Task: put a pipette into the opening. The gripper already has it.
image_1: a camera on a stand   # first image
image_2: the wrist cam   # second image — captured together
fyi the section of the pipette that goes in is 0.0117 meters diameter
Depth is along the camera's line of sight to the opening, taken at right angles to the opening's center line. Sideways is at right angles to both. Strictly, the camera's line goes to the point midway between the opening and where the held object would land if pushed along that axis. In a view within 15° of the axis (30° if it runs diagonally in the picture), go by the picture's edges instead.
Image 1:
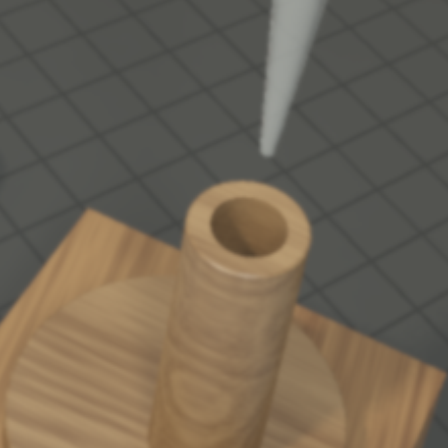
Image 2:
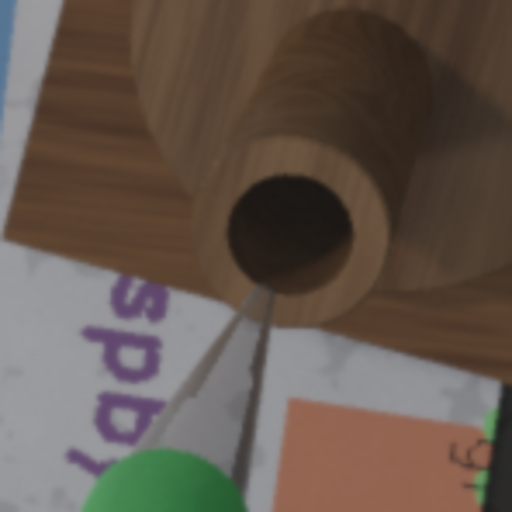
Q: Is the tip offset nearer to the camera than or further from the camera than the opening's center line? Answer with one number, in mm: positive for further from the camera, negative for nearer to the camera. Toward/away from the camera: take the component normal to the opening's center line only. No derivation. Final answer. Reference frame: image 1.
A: -0.3
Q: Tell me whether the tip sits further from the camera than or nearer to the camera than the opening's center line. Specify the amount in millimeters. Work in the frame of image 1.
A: 0.3 mm nearer
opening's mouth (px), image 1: [249, 226]
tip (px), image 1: [267, 150]
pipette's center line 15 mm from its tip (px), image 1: [281, 82]
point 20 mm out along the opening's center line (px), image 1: [267, 141]
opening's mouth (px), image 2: [290, 234]
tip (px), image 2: [263, 296]
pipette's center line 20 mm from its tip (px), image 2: [232, 369]
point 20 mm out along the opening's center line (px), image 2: [264, 299]
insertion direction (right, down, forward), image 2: [0.02, -0.20, 0.98]
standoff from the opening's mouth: 18.3 mm
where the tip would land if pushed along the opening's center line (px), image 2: [287, 237]
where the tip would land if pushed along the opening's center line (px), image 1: [250, 228]
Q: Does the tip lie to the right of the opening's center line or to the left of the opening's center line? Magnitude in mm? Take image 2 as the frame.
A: 0.2 mm left
